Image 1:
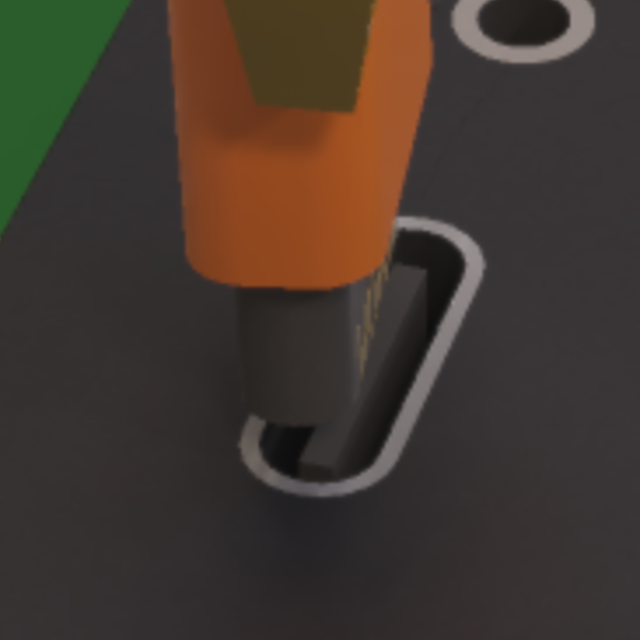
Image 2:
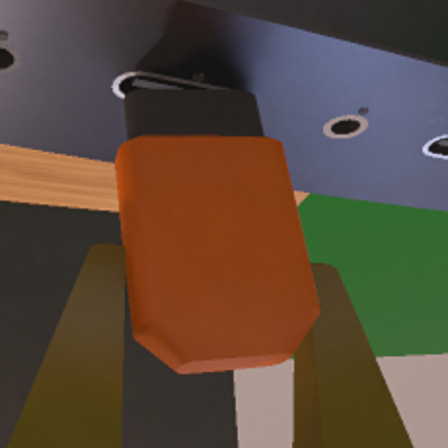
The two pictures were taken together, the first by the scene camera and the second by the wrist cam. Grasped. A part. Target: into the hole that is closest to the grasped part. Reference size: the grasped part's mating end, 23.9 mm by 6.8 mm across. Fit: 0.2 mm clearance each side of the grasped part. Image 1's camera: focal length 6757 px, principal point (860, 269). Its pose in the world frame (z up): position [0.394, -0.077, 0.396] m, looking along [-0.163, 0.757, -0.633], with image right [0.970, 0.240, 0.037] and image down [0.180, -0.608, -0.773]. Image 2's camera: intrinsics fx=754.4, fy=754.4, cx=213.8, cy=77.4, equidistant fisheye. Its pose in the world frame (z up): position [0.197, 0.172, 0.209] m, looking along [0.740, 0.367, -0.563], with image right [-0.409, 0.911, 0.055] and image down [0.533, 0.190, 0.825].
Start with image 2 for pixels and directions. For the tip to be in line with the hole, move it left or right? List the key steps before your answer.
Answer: Tip at (190, 99), hole at (184, 95)
Gap along the axis ≈ 2.5 mm
Pushed straight in, it lands at (190, 87)
Its miss has a component of 6.1 px right
Scale that way ≈ 5.64 px/mm
Offset = 6.1 / 5.64 = 1.1 mm
Final answer: Left
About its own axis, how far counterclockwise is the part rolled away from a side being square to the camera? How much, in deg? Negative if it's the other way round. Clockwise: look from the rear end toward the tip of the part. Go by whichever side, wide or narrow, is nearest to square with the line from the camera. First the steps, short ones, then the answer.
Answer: Across its tip, its midline runs from (123, 98) to (254, 101)
Square to the camera, that would run from (123, 110) to (257, 89)
So it's rolled about 18° clockwise
Final answer: -18
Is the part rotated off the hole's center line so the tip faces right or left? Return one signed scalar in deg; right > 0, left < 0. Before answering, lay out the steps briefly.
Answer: Tip at (190, 99)
30 mm back along its center line: (217, 259)
If it were straight, that would be at (198, 262)
The difference has a component of 18.7 px right
At about 6.48 px/mm, that's 18.7 / 6.48 = 2.9 mm
Its rear end leans asin(2.9 / 30) = 6° that way, so its tip points left
Final answer: -6
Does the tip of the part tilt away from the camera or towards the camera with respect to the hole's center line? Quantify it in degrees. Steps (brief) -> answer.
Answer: Tip at (190, 99)
30 mm back along its center line: (217, 259)
If it were straight, that would be at (198, 262)
The difference has a component of 1.6 px towards the camera
At about 2.24 px/mm, that's 1.6 / 2.24 = 0.7 mm
Its rear end leans asin(0.7 / 30) = 1° that way, so its tip points away from the camera
Final answer: Away, 1°
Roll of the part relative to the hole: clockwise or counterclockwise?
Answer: Counterclockwise
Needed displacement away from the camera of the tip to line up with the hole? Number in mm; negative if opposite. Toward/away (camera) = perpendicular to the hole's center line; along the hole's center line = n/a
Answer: 2.4
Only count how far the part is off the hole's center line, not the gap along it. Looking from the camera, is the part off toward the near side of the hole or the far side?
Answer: Near side
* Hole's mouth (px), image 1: (364, 353)
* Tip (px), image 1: (321, 313)
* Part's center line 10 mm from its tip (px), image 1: (312, 172)
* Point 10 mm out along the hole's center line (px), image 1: (362, 223)
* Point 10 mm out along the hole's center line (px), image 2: (186, 144)
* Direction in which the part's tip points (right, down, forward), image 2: [-0.15, -0.80, 0.58]
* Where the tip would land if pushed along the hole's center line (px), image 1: (321, 345)
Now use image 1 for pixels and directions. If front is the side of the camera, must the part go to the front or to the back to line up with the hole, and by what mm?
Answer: To the front, 0.8 mm.
